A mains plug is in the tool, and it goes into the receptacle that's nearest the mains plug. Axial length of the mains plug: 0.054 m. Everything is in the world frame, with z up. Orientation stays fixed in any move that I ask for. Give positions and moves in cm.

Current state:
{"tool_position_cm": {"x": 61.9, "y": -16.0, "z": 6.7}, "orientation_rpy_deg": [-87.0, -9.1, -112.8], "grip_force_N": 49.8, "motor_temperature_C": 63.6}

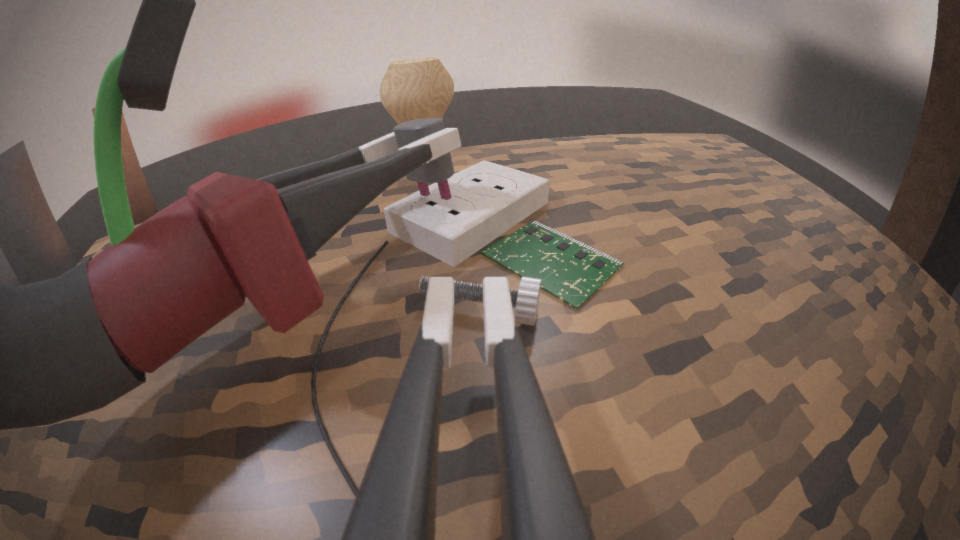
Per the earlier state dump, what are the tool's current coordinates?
{"x": 61.9, "y": -16.0, "z": 6.7}
